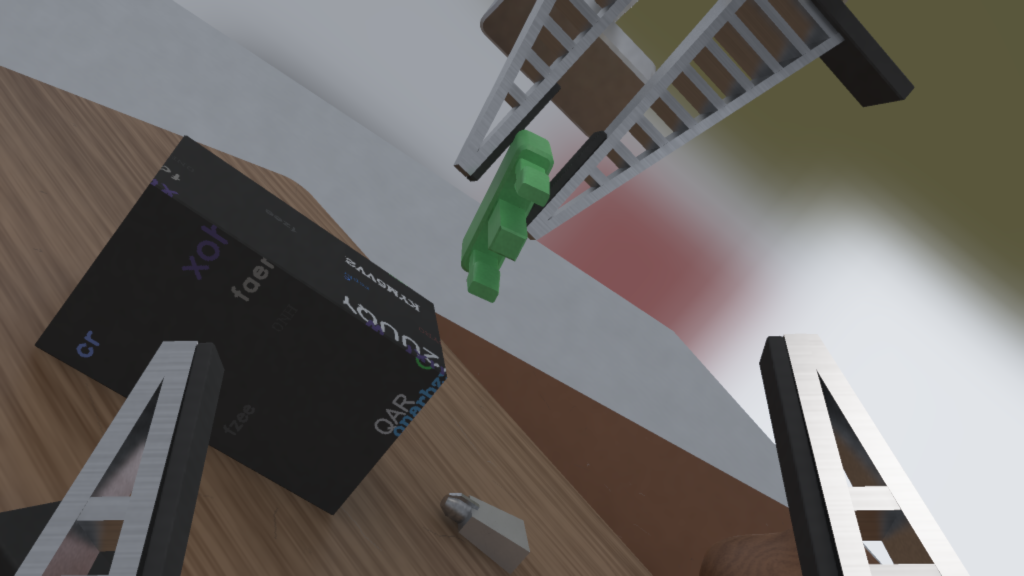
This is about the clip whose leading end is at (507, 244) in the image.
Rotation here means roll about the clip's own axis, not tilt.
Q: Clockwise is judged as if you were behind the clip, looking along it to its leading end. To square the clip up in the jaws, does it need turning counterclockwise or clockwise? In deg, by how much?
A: counterclockwise, 19°
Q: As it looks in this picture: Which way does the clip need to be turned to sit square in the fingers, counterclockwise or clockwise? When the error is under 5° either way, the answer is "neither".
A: clockwise
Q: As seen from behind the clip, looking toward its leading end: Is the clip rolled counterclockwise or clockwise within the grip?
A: clockwise
